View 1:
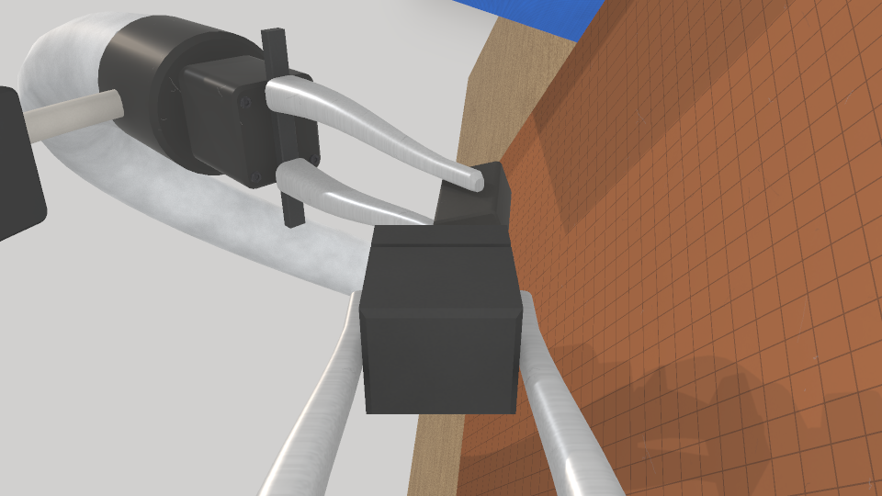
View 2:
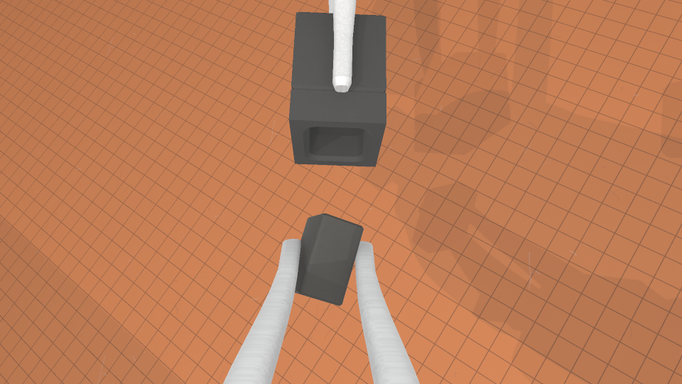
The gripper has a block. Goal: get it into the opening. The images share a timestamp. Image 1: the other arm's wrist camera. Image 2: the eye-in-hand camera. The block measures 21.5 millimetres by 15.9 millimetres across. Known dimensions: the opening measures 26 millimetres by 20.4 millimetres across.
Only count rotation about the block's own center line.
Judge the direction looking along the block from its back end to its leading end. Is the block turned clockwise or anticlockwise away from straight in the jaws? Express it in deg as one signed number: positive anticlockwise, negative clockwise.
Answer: -18
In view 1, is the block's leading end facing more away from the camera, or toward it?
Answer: toward
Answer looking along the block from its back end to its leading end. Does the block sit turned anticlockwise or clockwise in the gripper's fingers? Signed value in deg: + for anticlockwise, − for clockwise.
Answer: -18
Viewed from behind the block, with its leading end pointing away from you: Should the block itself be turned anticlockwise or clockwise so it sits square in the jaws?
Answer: anticlockwise
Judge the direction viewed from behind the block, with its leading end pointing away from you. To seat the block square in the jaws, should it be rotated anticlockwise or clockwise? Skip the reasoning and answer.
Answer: anticlockwise
